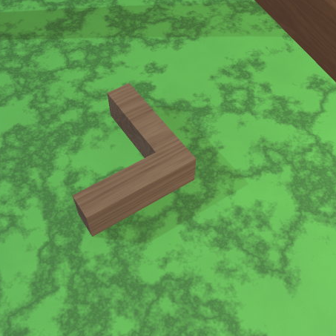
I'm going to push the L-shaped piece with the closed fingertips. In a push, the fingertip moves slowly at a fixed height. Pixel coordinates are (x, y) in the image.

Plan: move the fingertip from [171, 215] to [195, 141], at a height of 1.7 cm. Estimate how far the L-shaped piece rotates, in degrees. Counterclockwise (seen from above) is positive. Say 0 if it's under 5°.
20
